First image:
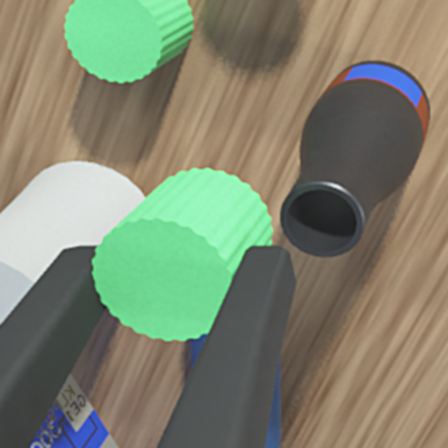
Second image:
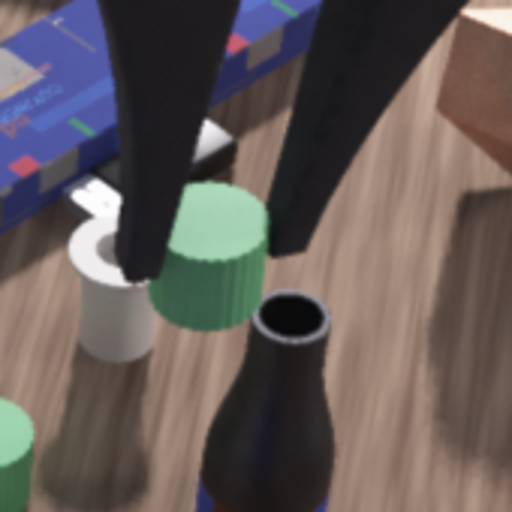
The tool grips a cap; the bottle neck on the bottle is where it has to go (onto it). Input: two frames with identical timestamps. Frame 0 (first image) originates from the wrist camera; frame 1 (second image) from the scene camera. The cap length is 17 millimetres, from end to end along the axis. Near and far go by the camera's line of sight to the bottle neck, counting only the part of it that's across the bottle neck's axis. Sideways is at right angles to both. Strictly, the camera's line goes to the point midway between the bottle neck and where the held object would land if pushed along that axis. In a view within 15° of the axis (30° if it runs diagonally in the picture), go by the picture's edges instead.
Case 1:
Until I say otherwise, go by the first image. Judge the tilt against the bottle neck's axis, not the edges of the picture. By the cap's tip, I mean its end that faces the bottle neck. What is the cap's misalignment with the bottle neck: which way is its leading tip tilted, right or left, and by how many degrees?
Right, 2 degrees
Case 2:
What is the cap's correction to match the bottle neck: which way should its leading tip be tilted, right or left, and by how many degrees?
Left, 2 degrees
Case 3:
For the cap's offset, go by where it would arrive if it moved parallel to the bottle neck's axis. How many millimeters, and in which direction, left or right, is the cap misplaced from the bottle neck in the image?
15.1 mm, left
